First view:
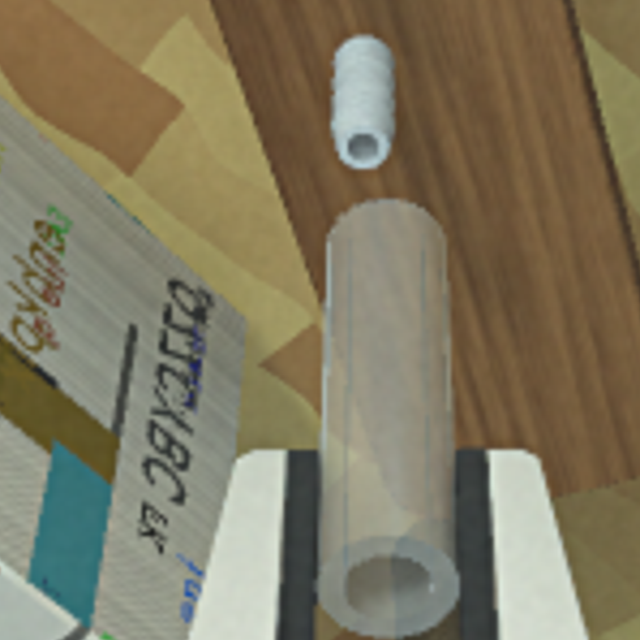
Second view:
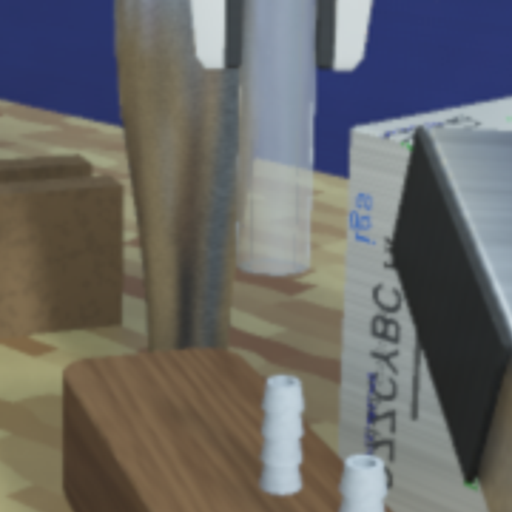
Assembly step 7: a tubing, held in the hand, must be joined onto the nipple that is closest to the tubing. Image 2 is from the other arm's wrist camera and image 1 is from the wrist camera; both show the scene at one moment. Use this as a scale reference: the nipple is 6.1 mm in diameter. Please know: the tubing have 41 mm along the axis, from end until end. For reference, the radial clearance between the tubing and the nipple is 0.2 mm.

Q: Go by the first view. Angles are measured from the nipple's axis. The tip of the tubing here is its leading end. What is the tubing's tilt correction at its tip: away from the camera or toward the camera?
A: The tip needs 3° away from the camera.
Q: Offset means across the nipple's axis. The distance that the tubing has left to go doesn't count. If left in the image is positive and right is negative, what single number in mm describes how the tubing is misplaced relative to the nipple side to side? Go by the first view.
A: -2.2 mm
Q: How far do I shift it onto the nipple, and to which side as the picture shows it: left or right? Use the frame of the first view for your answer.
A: 2.2 mm to the left
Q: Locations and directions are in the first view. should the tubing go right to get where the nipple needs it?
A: no
